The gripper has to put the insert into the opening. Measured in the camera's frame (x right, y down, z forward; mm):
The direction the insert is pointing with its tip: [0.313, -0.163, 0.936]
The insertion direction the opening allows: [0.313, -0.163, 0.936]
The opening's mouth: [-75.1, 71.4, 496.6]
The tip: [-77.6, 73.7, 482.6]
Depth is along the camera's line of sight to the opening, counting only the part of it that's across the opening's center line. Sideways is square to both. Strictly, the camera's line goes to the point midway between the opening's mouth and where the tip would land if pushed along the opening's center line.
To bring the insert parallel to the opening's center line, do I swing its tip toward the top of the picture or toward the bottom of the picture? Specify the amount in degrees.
0°

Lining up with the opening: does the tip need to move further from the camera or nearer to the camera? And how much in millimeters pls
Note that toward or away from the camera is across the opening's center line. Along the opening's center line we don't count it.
further, 1.8 mm

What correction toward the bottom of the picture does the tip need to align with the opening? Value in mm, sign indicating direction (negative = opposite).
-1.1
